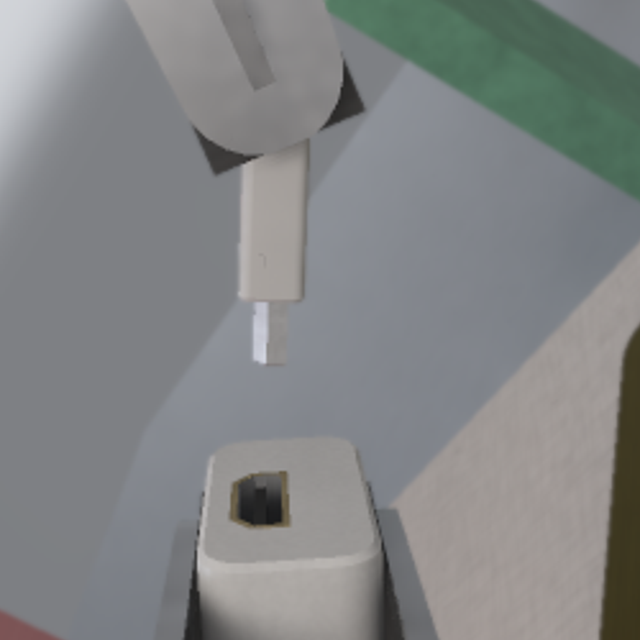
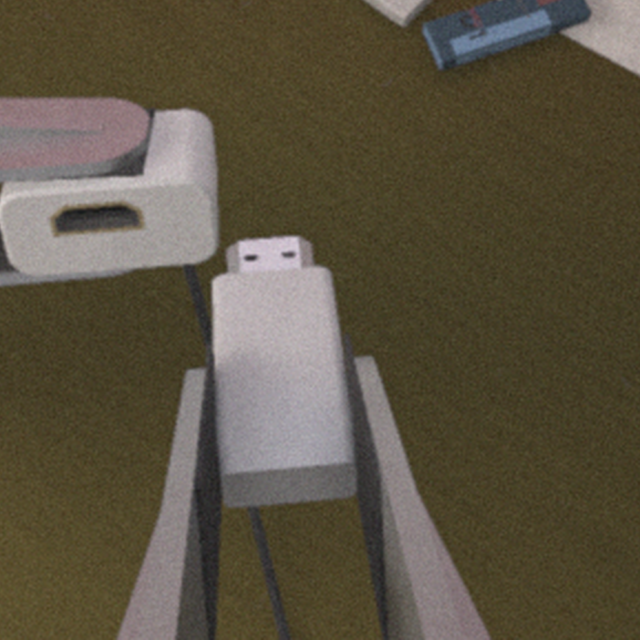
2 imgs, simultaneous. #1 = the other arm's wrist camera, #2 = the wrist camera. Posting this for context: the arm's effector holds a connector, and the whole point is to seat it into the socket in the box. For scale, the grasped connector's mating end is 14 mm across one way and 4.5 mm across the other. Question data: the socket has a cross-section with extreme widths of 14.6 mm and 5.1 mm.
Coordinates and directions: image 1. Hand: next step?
Tilt the connector's tail end 5° left, pivoting on its tip. Shift the connector 2 mm left and 29 mm to the near side. Then push it straight in.
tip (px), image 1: (269, 352)
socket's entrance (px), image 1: (259, 499)
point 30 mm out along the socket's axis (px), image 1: (244, 241)
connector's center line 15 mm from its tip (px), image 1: (272, 245)
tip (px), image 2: (268, 247)
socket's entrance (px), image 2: (96, 218)
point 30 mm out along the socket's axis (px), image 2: (78, 346)
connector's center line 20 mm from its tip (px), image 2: (277, 342)
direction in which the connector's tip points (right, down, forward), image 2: [-0.07, -0.61, 0.79]
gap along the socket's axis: 9 mm
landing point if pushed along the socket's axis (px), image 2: (265, 212)
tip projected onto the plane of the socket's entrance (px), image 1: (272, 416)
